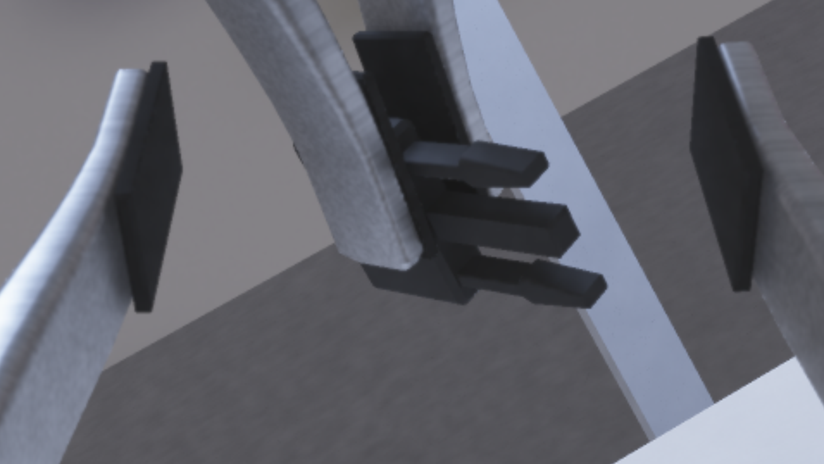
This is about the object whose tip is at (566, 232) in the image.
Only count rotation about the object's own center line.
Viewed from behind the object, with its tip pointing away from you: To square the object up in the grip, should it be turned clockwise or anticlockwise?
Anticlockwise
